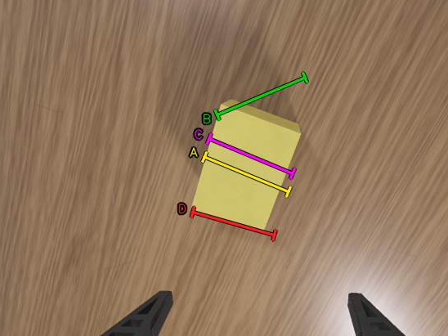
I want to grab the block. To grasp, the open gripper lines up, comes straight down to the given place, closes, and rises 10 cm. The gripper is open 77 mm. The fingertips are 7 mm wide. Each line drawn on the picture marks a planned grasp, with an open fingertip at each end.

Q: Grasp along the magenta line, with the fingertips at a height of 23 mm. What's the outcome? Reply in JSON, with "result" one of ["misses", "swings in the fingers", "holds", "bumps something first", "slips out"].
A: {"result": "holds"}
